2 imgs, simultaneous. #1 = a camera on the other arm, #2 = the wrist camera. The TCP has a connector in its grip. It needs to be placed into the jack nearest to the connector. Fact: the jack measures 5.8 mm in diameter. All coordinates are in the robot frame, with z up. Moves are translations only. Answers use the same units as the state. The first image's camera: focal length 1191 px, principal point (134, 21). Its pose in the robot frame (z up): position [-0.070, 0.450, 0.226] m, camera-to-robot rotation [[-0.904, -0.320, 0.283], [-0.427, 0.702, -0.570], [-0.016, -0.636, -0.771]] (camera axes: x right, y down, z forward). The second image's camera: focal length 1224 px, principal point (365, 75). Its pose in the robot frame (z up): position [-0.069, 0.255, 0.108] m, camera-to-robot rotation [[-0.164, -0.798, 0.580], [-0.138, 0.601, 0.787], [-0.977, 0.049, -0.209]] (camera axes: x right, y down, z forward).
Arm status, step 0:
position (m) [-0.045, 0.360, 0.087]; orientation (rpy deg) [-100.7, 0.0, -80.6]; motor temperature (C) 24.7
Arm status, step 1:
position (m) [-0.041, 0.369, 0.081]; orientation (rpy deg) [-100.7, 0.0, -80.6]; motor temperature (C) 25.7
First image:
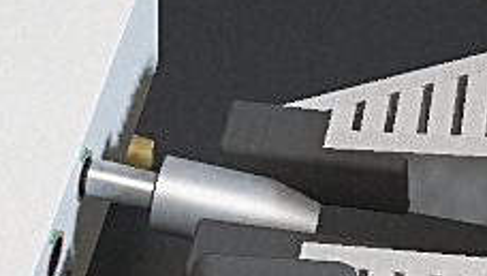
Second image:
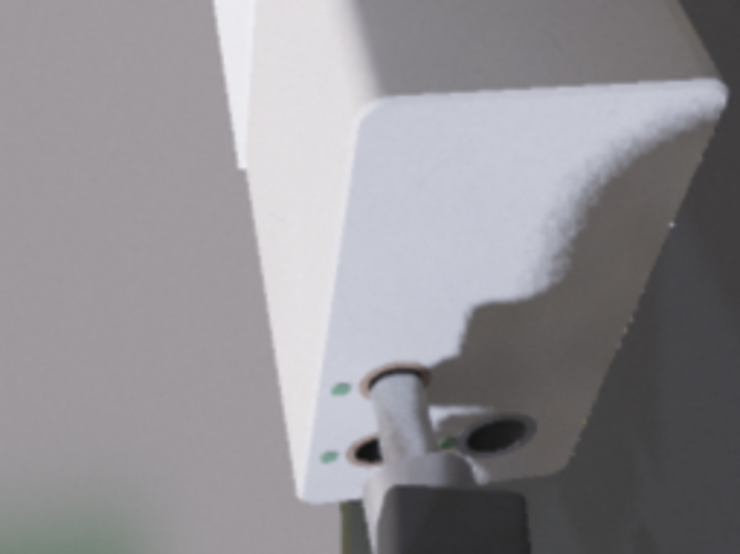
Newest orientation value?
[-100.7, 0.0, -80.6]
